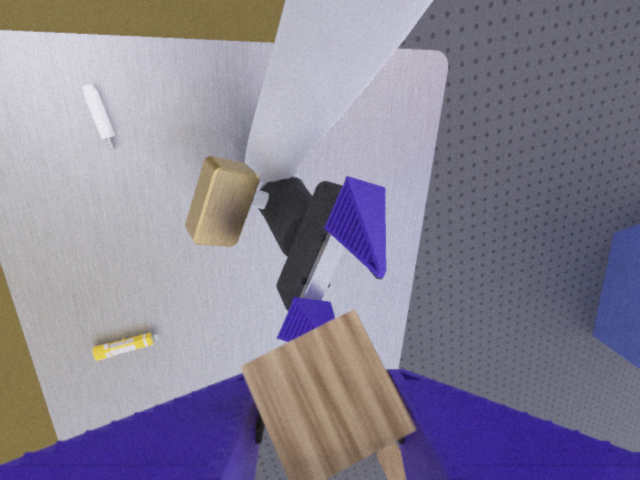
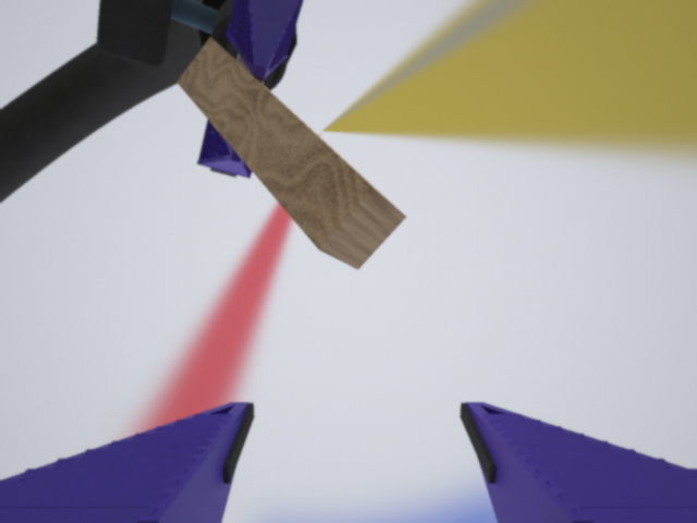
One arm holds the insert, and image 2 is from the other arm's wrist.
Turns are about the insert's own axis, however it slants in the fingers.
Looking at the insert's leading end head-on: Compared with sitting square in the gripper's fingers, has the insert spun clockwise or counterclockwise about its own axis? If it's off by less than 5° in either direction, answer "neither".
clockwise
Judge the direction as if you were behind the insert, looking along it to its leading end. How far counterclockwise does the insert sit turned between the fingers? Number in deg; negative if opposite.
26
